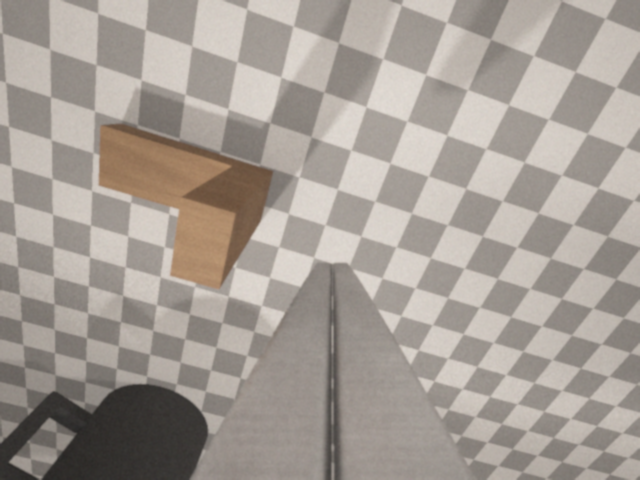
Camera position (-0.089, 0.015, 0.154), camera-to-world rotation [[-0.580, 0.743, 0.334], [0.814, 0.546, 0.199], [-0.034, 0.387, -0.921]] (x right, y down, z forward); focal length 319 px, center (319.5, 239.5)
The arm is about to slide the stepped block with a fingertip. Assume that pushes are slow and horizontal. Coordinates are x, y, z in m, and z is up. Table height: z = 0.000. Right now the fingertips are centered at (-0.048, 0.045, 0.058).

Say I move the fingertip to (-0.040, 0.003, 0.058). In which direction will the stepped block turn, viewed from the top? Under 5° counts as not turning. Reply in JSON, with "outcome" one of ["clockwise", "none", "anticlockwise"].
{"outcome": "anticlockwise"}
